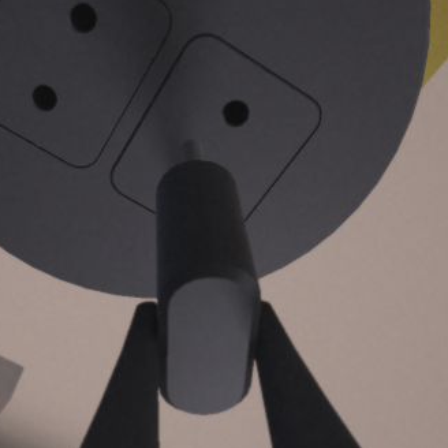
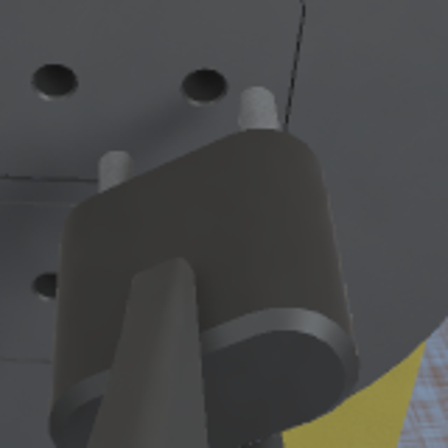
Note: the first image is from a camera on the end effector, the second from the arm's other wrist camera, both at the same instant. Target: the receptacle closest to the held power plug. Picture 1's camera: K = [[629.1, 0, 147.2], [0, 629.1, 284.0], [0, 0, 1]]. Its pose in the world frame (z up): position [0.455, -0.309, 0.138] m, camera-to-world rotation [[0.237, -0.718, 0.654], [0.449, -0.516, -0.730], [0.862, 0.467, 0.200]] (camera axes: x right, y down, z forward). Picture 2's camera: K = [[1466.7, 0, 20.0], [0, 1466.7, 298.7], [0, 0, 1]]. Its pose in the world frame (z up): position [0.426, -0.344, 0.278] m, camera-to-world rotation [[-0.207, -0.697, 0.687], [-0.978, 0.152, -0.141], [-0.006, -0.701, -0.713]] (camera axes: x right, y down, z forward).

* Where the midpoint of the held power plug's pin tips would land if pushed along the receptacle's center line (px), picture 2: [184, 90]

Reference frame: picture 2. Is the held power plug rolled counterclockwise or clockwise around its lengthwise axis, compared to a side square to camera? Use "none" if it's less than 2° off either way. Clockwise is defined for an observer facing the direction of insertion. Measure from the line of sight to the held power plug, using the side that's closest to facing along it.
Counterclockwise
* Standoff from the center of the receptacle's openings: 8.4 mm
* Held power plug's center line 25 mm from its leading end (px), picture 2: [191, 252]

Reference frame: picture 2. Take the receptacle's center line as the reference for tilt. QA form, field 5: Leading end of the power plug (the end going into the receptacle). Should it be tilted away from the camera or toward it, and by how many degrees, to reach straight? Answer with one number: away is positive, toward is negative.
-7.2°

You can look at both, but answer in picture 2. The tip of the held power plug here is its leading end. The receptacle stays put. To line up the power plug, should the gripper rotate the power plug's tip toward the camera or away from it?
Rotate the tip 7.2° toward the camera.
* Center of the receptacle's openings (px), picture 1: [210, 149]
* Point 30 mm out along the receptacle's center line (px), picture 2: [126, 247]
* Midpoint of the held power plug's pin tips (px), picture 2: [185, 132]
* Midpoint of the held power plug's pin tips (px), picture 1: [190, 189]
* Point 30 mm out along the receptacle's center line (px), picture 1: [206, 211]
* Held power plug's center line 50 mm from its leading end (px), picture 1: [207, 350]
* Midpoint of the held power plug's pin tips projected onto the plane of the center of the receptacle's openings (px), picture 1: [192, 173]

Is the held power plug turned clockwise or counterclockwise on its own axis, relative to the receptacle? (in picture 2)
Counterclockwise

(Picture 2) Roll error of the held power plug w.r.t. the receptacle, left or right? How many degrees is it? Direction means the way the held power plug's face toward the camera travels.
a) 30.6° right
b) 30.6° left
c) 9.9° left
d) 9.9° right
b
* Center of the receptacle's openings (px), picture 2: [129, 85]
